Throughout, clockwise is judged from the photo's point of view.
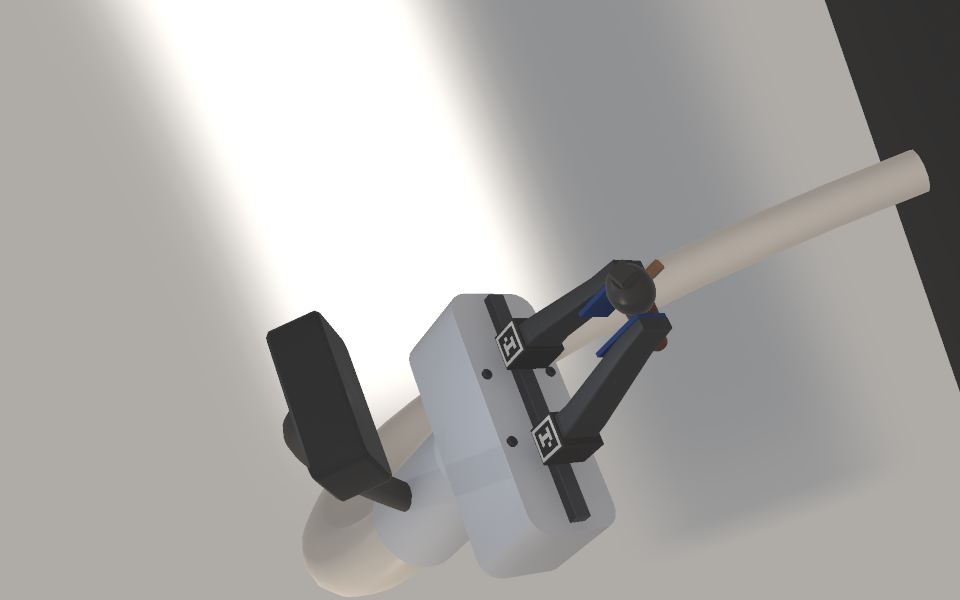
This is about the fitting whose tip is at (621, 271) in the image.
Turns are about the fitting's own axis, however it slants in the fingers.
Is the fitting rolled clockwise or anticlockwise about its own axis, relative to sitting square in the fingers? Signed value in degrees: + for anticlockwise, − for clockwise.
22
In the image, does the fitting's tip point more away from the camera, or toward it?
toward
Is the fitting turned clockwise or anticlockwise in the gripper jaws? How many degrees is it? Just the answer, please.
22 degrees anticlockwise
